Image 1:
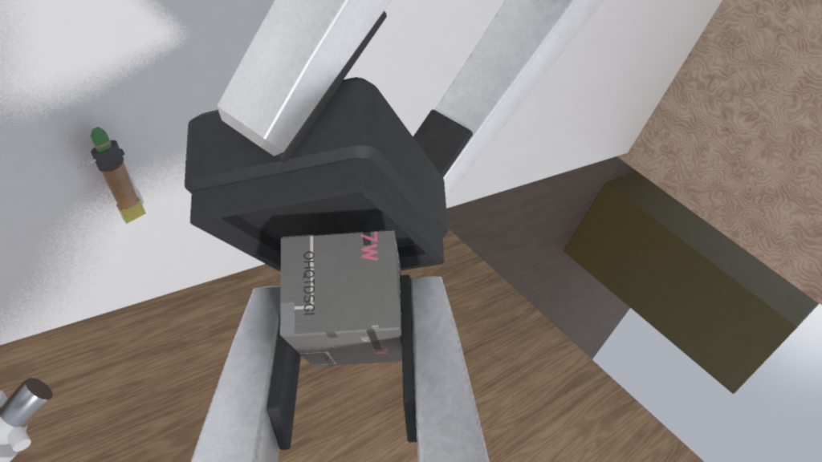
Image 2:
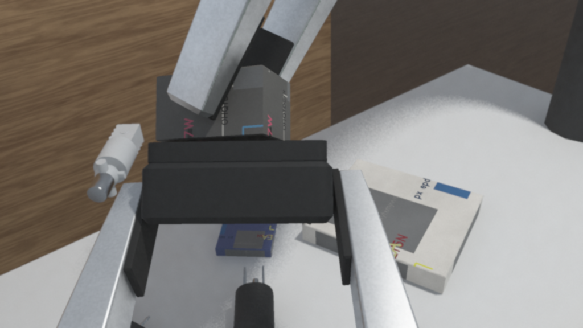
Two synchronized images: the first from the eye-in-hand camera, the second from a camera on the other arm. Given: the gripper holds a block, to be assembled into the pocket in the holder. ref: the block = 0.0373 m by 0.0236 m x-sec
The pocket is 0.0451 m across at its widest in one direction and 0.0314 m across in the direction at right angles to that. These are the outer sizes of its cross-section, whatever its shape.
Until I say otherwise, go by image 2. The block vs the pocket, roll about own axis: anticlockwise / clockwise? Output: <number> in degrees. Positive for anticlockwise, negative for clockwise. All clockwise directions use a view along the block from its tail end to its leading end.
-16.6
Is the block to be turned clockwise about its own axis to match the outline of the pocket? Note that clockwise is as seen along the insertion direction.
No
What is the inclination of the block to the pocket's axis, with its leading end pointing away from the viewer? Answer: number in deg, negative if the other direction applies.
+0.2
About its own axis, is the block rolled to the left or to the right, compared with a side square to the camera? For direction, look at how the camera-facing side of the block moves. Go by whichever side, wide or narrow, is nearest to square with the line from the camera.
Left
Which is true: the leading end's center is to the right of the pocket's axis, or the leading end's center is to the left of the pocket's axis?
Left
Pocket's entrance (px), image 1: (330, 244)
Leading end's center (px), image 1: (348, 260)
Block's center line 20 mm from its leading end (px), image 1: (350, 345)
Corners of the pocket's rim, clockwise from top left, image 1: (213, 223), (356, 197), (426, 261), (312, 279)
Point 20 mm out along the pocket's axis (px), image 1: (332, 331)
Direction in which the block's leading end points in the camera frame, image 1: [-0.06, -0.94, 0.35]
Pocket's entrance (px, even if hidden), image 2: (245, 148)
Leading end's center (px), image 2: (225, 142)
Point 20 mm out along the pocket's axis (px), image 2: (245, 89)
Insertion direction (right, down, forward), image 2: [0.01, 1.00, -0.08]
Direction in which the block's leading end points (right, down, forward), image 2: [0.01, 1.00, -0.08]
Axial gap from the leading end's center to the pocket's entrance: 2 mm
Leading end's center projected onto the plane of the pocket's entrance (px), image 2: (225, 148)
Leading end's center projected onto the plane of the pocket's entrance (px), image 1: (348, 251)
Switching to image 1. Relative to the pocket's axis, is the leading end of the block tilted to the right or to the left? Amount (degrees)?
Left, 0.2°
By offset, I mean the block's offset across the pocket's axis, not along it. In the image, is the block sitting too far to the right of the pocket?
Yes
